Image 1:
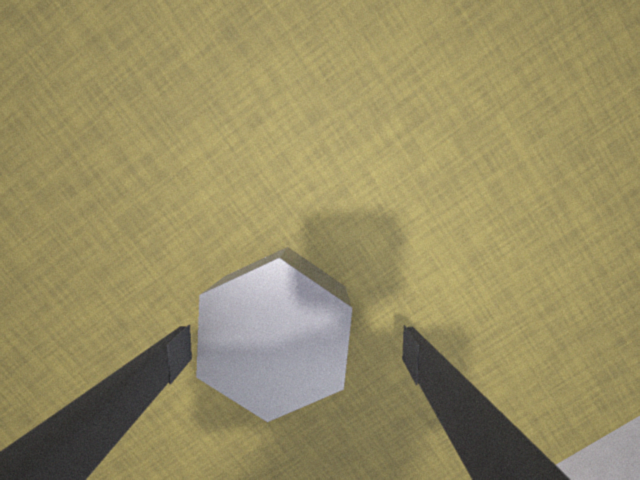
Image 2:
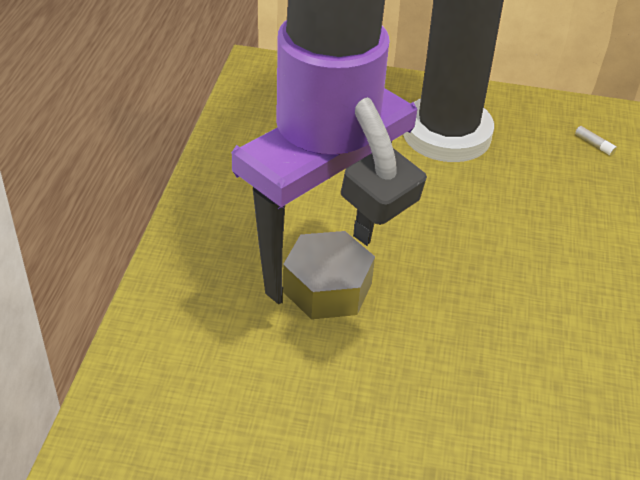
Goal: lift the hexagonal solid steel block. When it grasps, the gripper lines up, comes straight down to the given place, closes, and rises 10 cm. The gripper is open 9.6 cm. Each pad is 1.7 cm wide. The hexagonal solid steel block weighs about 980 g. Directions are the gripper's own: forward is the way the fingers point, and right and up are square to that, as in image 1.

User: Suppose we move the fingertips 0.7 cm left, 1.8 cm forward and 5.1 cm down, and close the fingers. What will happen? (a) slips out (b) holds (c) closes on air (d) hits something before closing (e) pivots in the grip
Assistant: c

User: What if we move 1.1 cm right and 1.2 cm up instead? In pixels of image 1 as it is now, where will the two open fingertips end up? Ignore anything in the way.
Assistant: (213, 316) and (427, 317)

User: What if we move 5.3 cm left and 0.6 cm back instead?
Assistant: (64, 347) and (285, 348)

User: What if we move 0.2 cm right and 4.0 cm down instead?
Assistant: (200, 422) and (404, 422)

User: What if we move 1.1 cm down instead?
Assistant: (192, 365) and (401, 365)

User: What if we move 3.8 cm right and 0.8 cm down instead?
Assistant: (274, 357) and (484, 358)
